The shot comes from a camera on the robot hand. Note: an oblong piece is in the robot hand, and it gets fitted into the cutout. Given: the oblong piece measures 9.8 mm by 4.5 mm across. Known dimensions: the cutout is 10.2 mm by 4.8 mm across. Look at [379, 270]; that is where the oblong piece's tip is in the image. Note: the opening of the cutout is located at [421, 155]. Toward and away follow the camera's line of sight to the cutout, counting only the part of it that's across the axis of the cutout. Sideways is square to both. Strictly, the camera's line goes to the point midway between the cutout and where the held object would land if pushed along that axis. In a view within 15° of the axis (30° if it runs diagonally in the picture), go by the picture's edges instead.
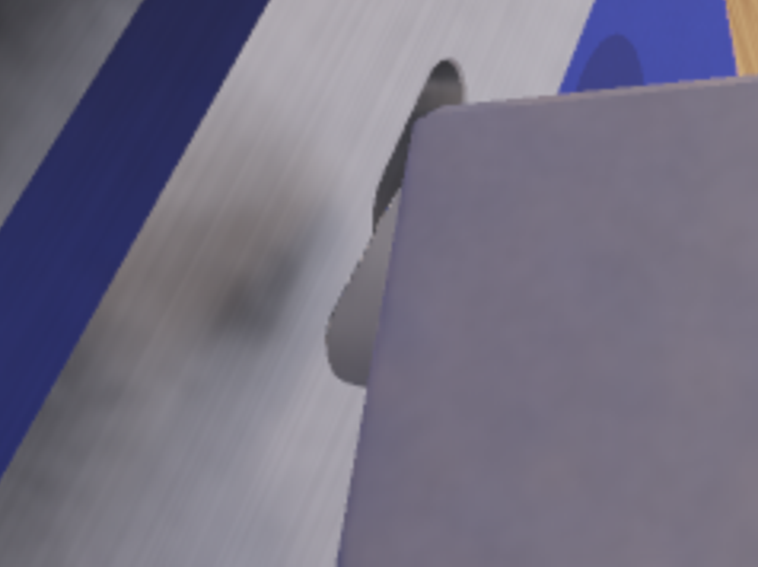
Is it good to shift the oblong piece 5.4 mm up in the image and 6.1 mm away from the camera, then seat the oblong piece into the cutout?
No. Swing the oblong piece's rear end 3° up in the image and 10° away from the camera, pivoting on its tip. Twist it 3° clockwise, as seen from its rear end. Then make that move, and push it straight in.
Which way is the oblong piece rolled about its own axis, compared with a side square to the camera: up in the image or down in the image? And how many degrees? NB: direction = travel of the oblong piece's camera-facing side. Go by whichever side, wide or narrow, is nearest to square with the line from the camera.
up, 21°
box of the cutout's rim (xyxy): [374, 60, 465, 254]
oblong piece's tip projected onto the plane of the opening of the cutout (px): [337, 263]
